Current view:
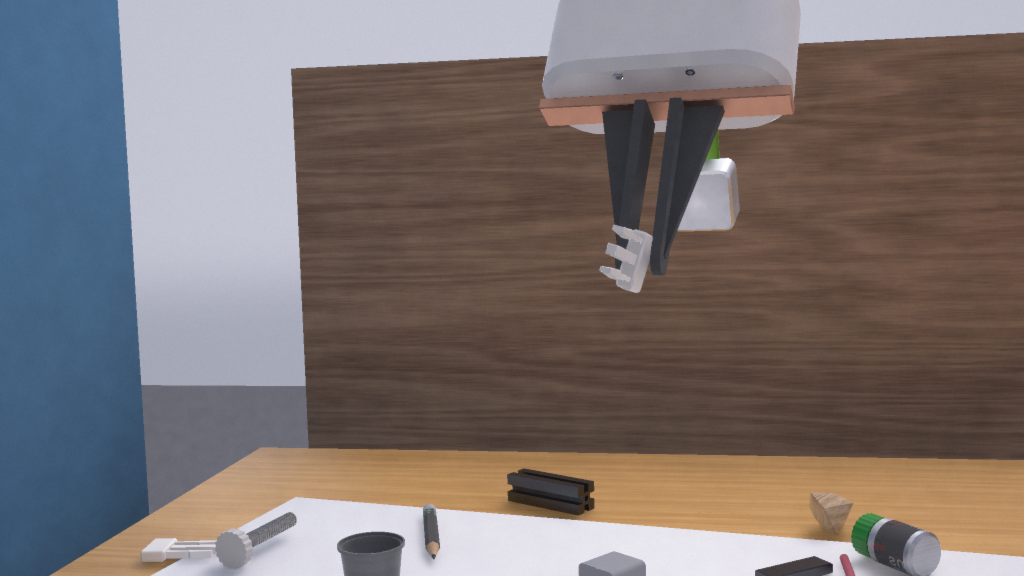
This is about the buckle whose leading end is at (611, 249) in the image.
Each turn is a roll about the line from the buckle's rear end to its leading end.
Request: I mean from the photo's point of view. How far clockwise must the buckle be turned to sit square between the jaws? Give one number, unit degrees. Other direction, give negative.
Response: -15.2
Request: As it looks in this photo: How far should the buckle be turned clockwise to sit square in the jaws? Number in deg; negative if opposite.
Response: -15.2
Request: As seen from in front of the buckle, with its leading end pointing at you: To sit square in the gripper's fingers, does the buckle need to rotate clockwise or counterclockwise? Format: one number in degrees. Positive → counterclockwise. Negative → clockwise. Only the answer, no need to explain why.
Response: 15.2
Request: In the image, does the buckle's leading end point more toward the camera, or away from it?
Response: toward
